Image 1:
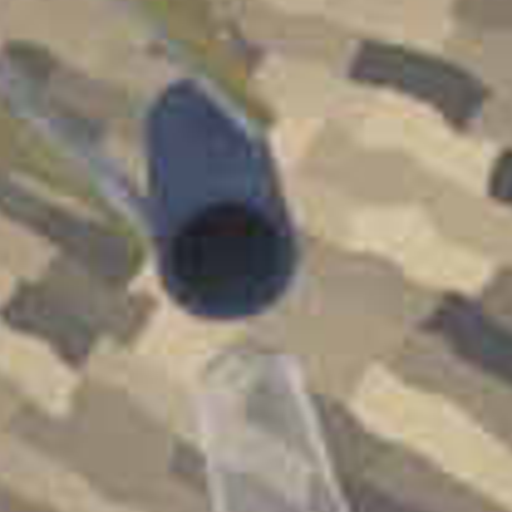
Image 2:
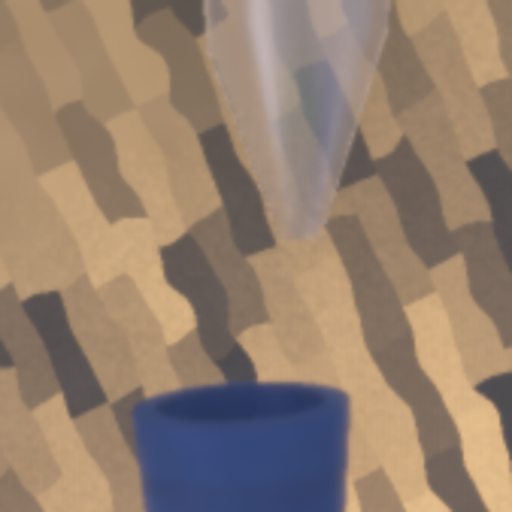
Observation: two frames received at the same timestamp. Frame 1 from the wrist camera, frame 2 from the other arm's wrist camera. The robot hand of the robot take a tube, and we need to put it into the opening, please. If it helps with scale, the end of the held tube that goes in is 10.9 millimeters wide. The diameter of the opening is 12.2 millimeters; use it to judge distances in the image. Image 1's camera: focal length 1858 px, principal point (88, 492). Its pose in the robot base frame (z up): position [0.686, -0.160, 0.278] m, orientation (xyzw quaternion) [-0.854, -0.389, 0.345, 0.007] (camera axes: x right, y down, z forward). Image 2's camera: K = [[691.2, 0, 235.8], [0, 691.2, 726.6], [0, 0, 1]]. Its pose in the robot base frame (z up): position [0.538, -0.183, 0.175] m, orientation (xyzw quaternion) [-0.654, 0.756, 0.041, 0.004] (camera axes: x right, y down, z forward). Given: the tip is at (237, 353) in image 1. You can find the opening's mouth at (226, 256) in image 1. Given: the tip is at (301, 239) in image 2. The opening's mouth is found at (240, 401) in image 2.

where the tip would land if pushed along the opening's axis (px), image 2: (300, 383)
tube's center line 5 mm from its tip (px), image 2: (299, 145)
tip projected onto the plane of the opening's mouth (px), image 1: (232, 319)
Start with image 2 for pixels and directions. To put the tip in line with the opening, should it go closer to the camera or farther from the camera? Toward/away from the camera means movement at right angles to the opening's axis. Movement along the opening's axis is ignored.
closer
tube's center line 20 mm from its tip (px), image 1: (261, 439)
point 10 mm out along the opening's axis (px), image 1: (233, 292)
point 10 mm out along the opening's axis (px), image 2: (232, 226)
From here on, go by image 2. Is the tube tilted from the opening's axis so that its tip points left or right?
right
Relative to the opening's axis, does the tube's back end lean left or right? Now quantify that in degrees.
1.6° left
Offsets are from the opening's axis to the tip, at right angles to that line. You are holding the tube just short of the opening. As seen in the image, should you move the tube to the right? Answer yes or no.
No
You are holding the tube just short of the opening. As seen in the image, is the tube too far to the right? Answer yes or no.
Yes
